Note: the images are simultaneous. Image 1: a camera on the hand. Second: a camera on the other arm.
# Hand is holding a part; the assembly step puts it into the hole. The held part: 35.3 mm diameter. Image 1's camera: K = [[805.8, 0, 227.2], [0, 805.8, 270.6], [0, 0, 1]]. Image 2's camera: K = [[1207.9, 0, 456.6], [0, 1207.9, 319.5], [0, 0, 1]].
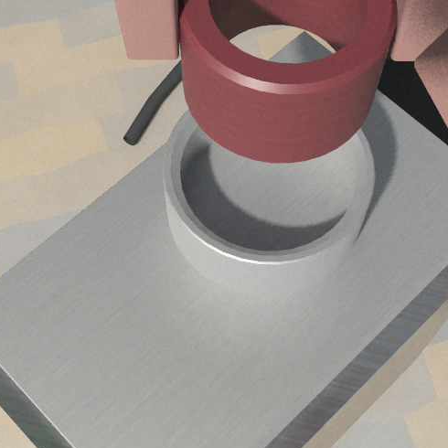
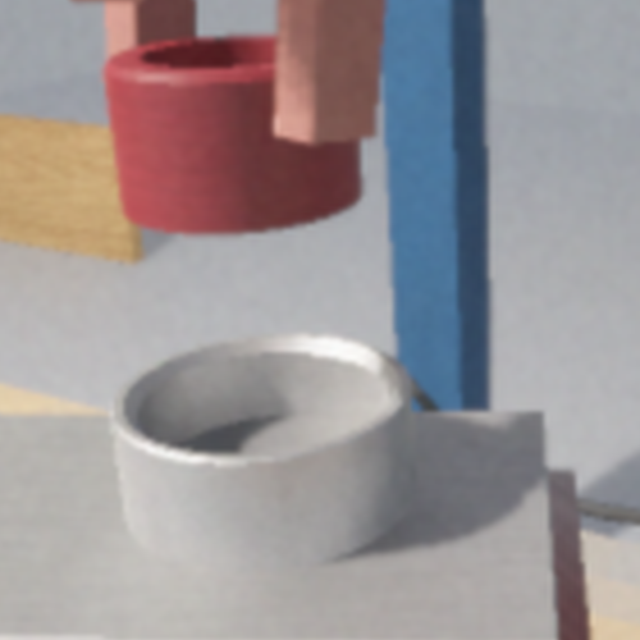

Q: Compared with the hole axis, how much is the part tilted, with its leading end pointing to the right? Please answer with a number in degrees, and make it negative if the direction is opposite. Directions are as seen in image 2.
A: 0.0

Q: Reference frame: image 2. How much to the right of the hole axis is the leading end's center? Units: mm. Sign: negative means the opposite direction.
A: -0.1

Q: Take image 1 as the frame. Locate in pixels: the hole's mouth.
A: (268, 166)

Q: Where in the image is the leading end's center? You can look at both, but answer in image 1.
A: (278, 80)

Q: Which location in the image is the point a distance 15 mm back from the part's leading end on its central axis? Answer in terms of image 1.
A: (284, 25)

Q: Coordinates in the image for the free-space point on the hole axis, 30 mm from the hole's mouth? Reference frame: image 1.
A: (278, 83)

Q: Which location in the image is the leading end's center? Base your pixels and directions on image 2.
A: (244, 198)

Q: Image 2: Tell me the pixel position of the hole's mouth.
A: (263, 389)

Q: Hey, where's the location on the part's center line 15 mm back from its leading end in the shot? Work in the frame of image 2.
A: (234, 97)

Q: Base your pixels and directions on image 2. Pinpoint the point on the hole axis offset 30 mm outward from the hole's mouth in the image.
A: (245, 206)

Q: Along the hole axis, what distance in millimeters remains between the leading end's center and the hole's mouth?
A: 31.2 mm

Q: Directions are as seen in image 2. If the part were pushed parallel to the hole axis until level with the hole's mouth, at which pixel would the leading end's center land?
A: (262, 389)

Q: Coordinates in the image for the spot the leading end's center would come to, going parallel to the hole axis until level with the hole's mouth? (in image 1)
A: (268, 166)
